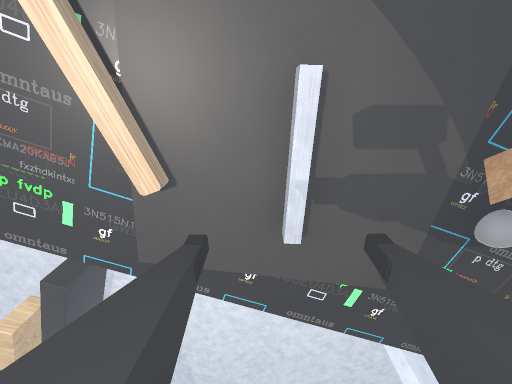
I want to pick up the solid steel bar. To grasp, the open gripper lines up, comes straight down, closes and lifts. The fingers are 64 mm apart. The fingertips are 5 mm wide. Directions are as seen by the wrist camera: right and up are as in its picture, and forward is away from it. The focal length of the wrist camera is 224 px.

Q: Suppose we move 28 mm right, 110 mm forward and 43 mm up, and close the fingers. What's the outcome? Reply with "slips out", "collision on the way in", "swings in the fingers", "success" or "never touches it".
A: never touches it

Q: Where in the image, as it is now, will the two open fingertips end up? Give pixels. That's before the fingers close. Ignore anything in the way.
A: (265, 167) and (336, 166)

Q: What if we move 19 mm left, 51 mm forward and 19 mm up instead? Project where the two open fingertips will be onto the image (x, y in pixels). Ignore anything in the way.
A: (196, 194) and (296, 193)

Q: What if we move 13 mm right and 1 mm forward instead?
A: (239, 241) and (394, 241)

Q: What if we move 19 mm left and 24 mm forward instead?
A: (182, 232) and (305, 231)

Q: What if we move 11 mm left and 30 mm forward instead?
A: (200, 230) and (317, 229)
